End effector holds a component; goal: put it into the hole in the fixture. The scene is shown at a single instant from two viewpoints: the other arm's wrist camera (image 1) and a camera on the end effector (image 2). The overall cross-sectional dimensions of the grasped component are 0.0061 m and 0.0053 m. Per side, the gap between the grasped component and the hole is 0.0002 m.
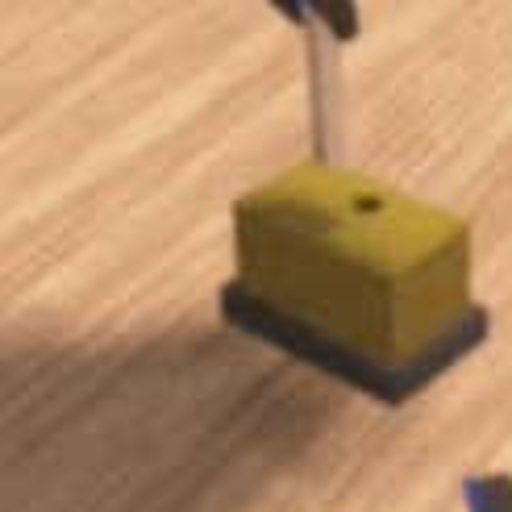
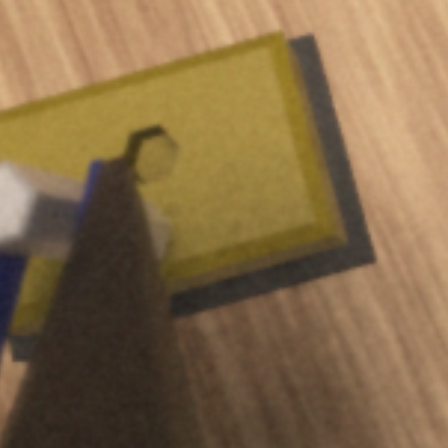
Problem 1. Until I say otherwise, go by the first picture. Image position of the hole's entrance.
[366, 204]
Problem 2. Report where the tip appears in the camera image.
[330, 161]
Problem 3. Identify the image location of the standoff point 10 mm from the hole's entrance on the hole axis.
[365, 157]
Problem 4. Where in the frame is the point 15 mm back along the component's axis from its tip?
[325, 85]
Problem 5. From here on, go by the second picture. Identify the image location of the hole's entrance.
[150, 154]
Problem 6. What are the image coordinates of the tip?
[142, 233]
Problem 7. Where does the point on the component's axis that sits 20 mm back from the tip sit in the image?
[86, 222]
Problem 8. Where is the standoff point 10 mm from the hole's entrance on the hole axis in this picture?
[131, 144]
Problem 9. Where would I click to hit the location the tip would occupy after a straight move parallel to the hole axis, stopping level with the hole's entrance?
[166, 240]
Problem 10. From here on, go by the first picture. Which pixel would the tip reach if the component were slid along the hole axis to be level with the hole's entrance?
[332, 225]
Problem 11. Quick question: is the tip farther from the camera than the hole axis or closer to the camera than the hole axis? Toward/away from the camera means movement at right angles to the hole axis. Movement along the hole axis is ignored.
closer
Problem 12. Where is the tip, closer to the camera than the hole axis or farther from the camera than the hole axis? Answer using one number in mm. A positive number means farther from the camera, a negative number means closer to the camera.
-6.5
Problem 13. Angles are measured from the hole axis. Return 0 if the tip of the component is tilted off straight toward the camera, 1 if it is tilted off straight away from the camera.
0
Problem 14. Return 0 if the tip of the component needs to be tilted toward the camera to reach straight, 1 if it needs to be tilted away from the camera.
1
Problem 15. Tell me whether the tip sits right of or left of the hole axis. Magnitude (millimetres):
6.2 mm left
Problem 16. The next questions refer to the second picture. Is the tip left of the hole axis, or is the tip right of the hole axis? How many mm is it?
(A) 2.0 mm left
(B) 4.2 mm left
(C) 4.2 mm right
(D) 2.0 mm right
D
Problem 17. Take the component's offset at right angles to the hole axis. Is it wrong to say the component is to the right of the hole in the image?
No
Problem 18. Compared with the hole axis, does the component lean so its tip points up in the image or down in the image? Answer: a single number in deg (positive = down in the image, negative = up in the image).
-1
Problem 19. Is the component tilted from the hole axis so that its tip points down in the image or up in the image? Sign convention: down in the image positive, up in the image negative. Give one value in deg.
-1
